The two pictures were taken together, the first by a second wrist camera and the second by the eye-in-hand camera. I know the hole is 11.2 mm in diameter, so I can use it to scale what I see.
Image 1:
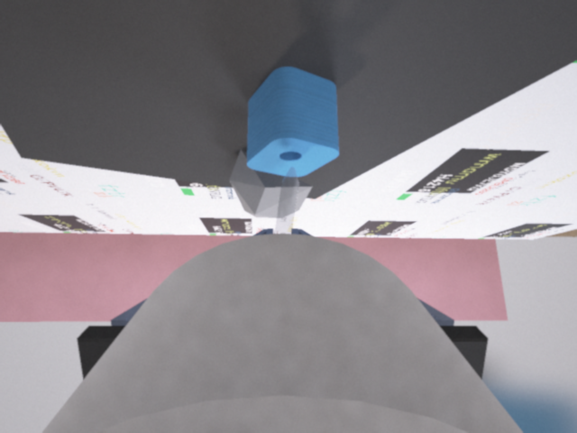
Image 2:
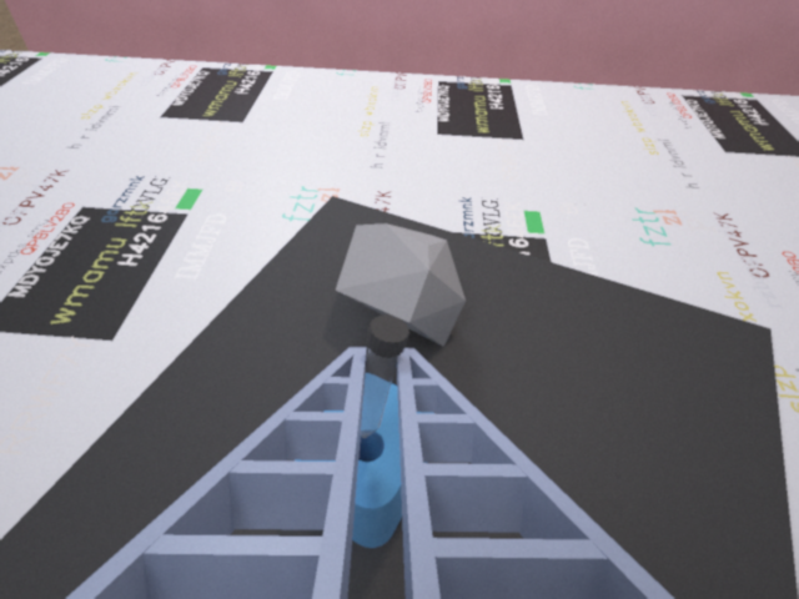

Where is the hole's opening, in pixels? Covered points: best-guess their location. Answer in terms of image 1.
[290, 156]
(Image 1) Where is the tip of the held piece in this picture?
[292, 167]
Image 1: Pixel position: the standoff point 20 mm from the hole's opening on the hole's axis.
[290, 194]
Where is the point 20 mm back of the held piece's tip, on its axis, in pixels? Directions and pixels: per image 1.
[286, 206]
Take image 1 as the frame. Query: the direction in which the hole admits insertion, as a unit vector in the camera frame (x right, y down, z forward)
[0.00, -0.97, 0.25]
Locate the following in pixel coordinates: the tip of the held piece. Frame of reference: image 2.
[364, 435]
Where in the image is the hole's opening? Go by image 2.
[367, 445]
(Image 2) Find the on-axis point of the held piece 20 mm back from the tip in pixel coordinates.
[373, 395]
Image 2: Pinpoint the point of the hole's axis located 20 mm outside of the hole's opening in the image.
[367, 414]
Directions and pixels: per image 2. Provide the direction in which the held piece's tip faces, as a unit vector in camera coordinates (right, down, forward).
[-0.17, 0.76, 0.63]
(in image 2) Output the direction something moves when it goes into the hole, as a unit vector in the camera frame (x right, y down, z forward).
[-0.03, 0.69, 0.72]
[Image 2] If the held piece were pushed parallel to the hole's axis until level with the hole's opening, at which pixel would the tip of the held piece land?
[364, 443]
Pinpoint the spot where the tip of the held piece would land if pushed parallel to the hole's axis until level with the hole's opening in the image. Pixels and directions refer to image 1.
[292, 157]
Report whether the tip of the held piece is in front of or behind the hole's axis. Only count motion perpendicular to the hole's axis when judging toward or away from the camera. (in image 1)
behind
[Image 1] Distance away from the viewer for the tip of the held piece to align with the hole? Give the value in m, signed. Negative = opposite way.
-0.0007
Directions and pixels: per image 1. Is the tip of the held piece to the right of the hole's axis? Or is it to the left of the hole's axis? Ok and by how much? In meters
0.0011 m right
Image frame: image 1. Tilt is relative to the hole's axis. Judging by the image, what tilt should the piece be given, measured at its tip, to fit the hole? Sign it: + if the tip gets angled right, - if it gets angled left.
-9°
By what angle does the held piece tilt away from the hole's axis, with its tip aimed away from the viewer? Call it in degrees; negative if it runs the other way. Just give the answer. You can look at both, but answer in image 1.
-6
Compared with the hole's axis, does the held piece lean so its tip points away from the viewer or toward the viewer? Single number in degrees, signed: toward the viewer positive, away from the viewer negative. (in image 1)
6
